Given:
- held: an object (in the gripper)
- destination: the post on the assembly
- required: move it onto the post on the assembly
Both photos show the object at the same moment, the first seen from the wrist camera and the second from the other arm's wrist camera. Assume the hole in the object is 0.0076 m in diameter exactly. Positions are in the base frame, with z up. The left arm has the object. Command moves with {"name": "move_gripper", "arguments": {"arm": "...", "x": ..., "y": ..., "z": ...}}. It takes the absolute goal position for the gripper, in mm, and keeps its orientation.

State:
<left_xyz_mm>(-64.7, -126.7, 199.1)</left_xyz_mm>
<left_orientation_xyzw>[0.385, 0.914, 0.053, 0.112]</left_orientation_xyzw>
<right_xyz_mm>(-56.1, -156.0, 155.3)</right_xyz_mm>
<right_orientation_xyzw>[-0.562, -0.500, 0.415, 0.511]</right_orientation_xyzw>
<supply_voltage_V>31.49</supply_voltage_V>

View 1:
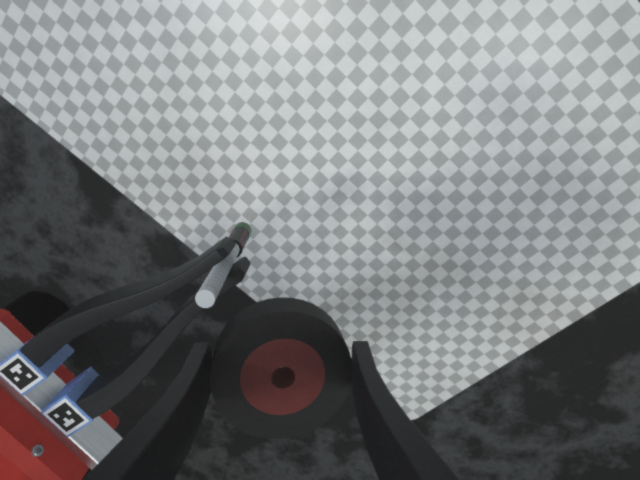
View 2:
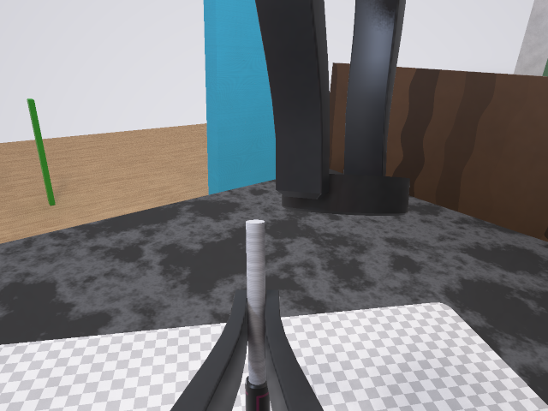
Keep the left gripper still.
{"name": "move_gripper", "arguments": {"arm": "left", "x": -64.7, "y": -126.7, "z": 199.1}}
